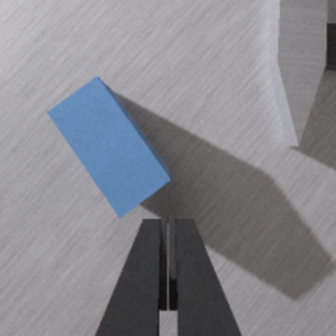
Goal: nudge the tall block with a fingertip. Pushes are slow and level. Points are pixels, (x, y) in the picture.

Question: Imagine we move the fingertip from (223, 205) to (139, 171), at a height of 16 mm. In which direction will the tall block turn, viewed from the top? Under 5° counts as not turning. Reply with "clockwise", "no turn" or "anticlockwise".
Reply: clockwise
